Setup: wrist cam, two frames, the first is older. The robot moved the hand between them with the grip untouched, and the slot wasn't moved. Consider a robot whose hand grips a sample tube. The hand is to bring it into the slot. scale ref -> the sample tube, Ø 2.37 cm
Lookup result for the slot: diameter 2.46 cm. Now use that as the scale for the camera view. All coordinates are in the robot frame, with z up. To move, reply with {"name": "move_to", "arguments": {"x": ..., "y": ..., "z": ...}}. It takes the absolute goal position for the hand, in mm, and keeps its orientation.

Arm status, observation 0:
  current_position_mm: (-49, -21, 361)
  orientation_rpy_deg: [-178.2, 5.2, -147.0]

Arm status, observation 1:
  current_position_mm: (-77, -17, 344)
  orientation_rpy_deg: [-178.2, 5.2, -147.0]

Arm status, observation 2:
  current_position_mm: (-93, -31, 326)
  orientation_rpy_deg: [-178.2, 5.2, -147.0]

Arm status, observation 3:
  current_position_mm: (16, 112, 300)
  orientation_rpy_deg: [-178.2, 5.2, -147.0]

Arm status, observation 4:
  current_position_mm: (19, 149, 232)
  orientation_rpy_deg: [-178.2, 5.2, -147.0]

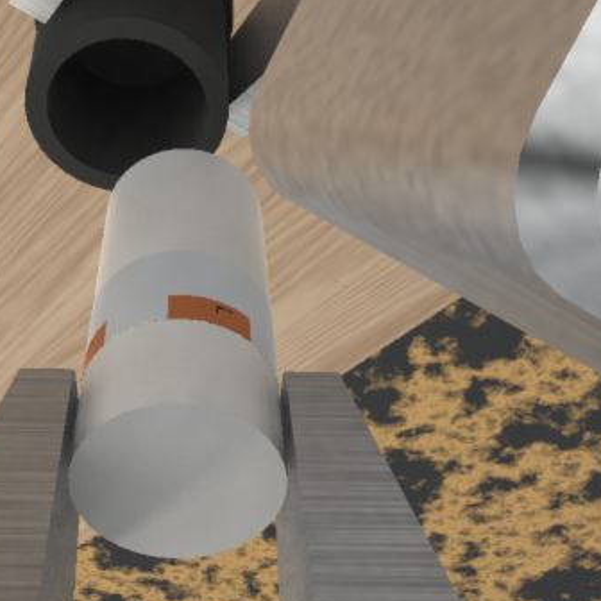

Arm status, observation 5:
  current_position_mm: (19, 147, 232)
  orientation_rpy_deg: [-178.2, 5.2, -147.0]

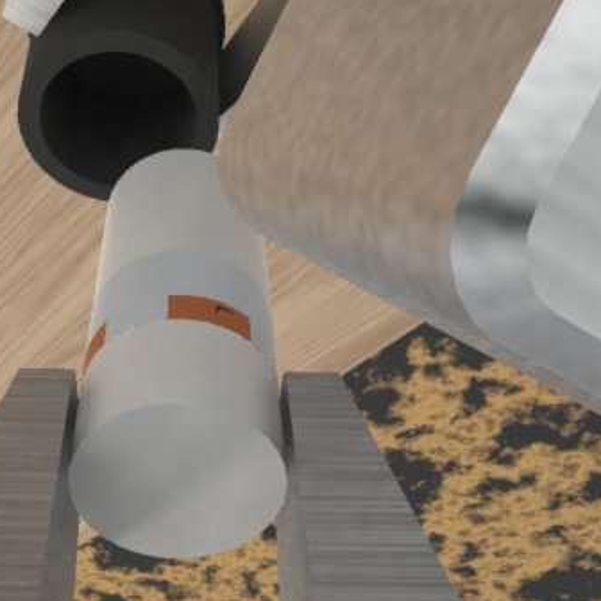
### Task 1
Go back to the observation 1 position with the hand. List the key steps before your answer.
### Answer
Now at (19, 147, 232)
Move by (-96, -164, 112)
x: 19 - 96 = -77
y: 147 - 164 = -17
z: 232 + 112 = 344
So: {"name": "move_to", "arguments": {"x": -77, "y": -17, "z": 344}}
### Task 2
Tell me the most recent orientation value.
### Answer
[-178.2, 5.2, -147.0]
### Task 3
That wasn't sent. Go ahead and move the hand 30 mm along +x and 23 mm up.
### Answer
{"name": "move_to", "arguments": {"x": 49, "y": 147, "z": 255}}
